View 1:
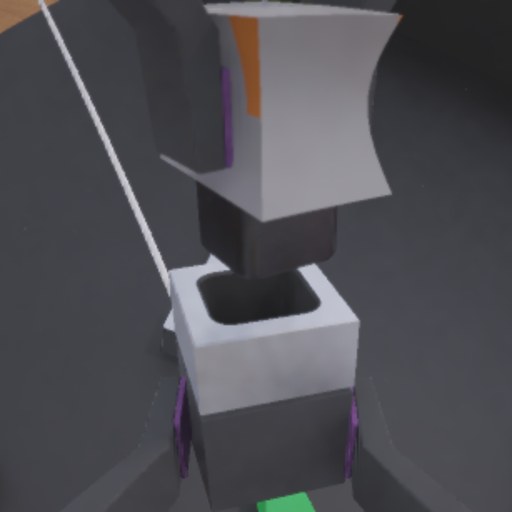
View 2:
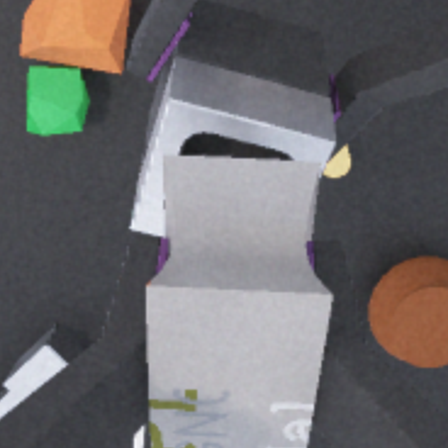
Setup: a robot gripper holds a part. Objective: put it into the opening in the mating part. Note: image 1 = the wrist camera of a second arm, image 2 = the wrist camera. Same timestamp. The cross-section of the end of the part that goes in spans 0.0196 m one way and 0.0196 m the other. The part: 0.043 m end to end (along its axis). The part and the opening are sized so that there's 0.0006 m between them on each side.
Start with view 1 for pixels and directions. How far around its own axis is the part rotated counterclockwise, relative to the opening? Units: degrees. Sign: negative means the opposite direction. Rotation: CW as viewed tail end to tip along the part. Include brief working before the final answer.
Across its tip, its midline runs from x=220, y=261 to x=309, y=238
Matched to the opening, that would run from x=216, y=256 to x=315, y=243
So it's rolled about 14° counterclockwise
Answer: 14
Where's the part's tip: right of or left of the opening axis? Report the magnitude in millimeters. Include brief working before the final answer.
Tip at x=266, y=249, opening at x=256, y=291
Gap along the axis ≈ 12.5 mm
Pushed straight in, it lands at x=267, y=308
Its miss has a component of 10.8 px right
Scale that way ≈ 5.14 px/mm
Offset = 10.8 / 5.14 = 2.1 mm
Answer: Right, 2.1 mm
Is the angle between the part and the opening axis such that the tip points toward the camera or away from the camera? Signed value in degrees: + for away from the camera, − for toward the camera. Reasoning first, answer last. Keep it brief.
If it were straight, the part would be seen about 65° from end-on
It's seen about 65° from end-on
Its tail end leans 65 - 65 = 0°
Answer: 0
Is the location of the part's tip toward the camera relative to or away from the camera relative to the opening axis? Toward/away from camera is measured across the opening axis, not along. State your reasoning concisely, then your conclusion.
View 1: tip at x=266, y=249, opening at x=256, y=291
View 2: tip at x=238, y=199, opening at x=229, y=188
Let g be the gap along the axis, d the offset away from view 1's camera, and s the offset to the right in view 1
s ≈ 2.1 mm
In view 1 it looks 7.6 mm out along the axis: 0.87 g + 0.49 d = 7.6
In view 2 it looks 1.6 mm across the axis (right is positive): -0.49 d - 0.87 s = 1.6
Solving: g = 12.7 mm, d = -7.0 mm
Answer: Toward
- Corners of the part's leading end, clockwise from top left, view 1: x=198, y=243, x=283, y=222, x=339, y=257, x=246, y=283
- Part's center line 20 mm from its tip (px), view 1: x=264, y=143
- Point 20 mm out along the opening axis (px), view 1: x=254, y=197
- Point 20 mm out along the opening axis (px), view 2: x=226, y=259
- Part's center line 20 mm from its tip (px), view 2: x=235, y=278
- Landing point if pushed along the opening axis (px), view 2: x=239, y=158
